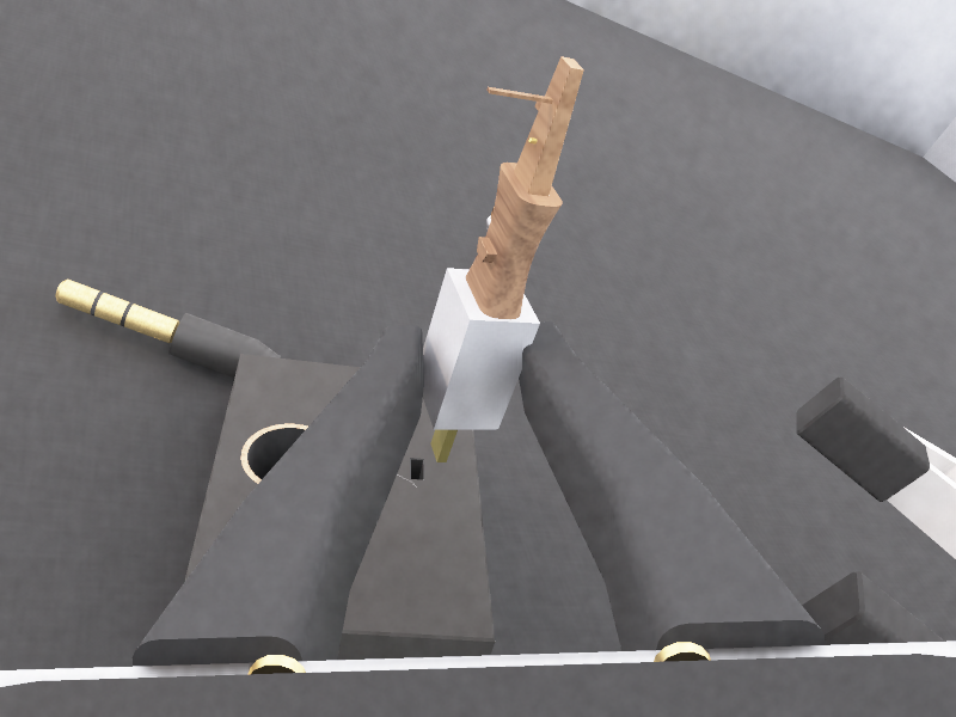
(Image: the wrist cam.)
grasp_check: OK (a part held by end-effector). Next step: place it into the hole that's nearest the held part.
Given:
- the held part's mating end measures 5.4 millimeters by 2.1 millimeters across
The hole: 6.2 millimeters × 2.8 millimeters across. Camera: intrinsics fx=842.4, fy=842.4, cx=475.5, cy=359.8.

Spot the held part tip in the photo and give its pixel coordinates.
(438,453)

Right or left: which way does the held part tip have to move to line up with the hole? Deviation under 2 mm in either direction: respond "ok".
Left

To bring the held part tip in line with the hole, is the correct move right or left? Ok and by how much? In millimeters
Left, 3.6 mm

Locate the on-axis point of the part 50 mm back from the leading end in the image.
(508,250)

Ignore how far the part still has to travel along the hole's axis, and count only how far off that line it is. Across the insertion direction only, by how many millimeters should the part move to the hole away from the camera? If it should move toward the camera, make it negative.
+7.1 mm

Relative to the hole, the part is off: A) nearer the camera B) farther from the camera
A

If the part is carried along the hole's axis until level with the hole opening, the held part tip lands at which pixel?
(428,495)

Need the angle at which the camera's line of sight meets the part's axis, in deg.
47°

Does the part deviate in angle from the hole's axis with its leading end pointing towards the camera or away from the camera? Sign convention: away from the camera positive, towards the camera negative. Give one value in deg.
0

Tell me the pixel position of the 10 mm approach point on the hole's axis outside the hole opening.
(424,435)

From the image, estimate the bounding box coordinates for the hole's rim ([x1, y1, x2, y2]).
[410, 458, 424, 479]

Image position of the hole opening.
(417,468)

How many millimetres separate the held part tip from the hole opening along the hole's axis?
12.5 mm

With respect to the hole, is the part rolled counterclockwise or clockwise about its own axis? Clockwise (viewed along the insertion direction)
Counterclockwise

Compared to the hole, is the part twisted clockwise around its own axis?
No

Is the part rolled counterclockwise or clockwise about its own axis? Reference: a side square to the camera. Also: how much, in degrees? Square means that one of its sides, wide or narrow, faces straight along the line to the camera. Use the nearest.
Counterclockwise, 28°

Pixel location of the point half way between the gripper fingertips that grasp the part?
(470,355)

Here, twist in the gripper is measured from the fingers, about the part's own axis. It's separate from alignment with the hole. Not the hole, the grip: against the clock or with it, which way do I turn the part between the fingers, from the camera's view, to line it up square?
with

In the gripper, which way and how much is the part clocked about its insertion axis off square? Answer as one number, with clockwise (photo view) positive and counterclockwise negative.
-15°

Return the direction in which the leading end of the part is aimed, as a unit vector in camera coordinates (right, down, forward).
[-0.27, 0.76, 0.59]

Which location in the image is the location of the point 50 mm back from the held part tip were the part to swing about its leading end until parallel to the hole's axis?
(488,244)

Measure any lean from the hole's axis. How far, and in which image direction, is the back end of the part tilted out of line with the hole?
4° to the right

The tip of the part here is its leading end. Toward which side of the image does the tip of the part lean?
Left
